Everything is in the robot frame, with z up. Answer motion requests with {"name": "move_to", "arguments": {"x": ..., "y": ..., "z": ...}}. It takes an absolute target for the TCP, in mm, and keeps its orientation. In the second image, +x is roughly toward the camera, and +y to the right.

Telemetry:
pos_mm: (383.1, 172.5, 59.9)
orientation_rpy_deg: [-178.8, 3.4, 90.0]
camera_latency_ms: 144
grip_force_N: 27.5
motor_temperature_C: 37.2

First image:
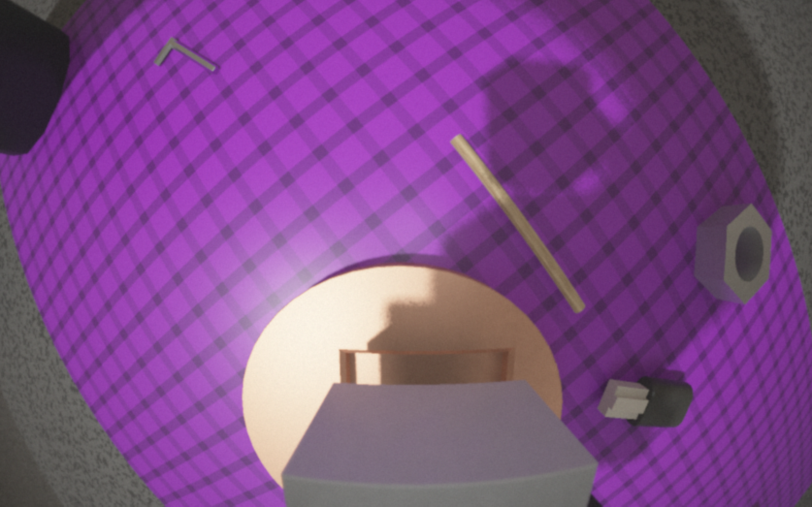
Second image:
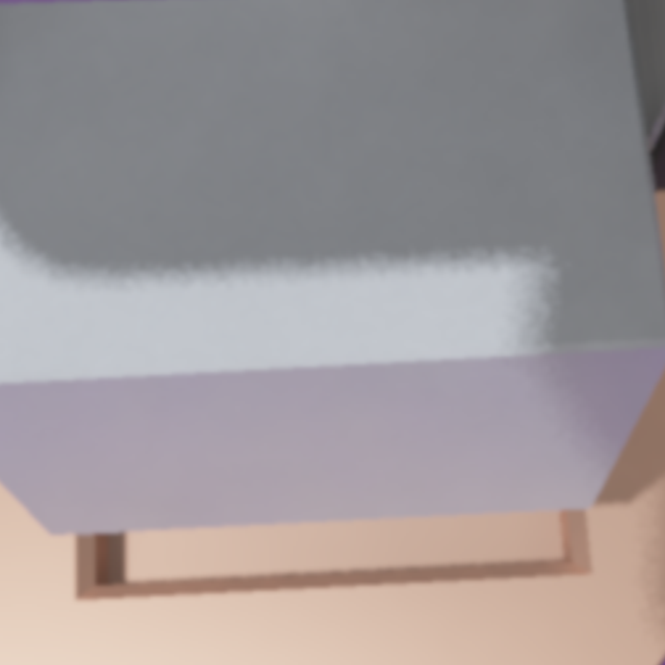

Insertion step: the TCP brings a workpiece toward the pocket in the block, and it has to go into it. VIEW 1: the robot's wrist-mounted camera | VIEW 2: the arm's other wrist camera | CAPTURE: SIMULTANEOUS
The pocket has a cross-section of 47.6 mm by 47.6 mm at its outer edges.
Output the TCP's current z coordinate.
59.9

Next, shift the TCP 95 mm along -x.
{"name": "move_to", "arguments": {"x": 288.1, "y": 172.5, "z": 59.9}}

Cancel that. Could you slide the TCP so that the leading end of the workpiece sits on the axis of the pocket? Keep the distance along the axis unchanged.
{"name": "move_to", "arguments": {"x": 383.1, "y": 172.5, "z": 59.9}}
